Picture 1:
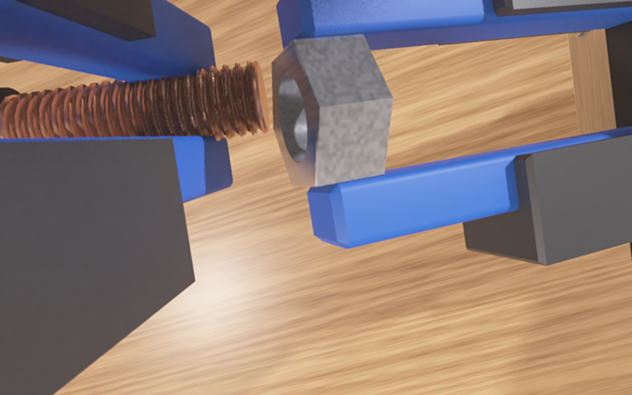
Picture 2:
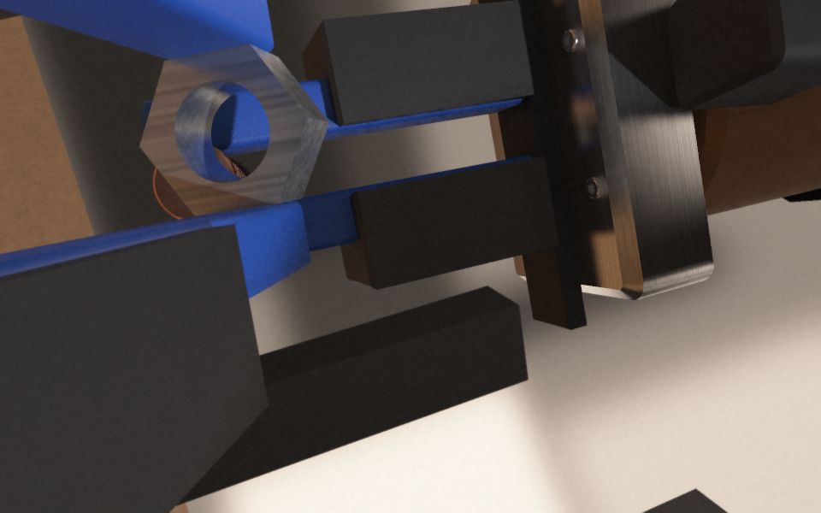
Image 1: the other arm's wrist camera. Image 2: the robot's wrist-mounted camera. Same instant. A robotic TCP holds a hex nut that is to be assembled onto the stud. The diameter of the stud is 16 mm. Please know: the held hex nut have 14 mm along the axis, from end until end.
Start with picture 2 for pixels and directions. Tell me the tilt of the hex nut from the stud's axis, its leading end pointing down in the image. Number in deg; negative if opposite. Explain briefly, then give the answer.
Leading end at [253, 135]
10 mm back along its center line: [230, 133]
If it were straight, that would be at [250, 128]
The difference has a component of 4.8 px down in the image
At about 5.98 px/mm, that's 4.8 / 5.98 = 0.8 mm
Its back end leans asin(0.8 / 10) = 5° that way, so its leading end points up in the image
So: -5

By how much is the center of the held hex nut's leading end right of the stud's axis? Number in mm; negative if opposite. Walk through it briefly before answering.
Leading end at [253, 135], stud at [194, 182]
Gap along the axis ≈ 5.9 mm
Pushed straight on, it lands at [254, 138]
Its miss has a component of 60.7 px right
Scale that way ≈ 5.37 px/mm
Offset = 60.7 / 5.37 = 11.3 mm
So: 11.3

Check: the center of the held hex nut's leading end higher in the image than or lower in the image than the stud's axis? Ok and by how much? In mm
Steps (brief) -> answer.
Leading end at [253, 135], stud at [194, 182]
Gap along the axis ≈ 5.9 mm
Pushed straight on, it lands at [254, 138]
Its miss has a component of 44.7 px up in the image
Scale that way ≈ 5.23 px/mm
Offset = 44.7 / 5.23 = 8.5 mm
So: 8.5 mm higher
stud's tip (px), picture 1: [263, 97]
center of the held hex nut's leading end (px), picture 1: [291, 119]
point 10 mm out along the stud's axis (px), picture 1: [309, 90]
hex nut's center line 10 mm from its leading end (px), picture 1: [340, 113]
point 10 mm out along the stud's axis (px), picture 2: [187, 180]
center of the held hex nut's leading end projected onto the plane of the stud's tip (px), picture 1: [260, 124]
